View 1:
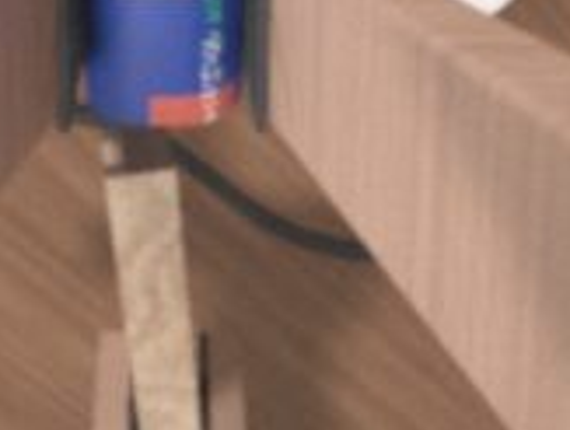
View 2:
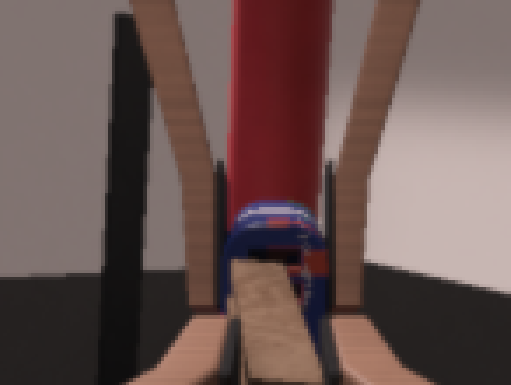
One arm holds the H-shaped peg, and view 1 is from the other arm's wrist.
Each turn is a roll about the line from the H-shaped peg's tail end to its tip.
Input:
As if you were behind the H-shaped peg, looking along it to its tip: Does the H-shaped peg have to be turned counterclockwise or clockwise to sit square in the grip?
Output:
Counterclockwise
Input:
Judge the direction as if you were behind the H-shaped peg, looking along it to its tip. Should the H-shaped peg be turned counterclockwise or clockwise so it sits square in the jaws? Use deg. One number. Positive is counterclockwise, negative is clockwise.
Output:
6
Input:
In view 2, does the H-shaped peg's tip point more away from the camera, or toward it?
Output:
Away
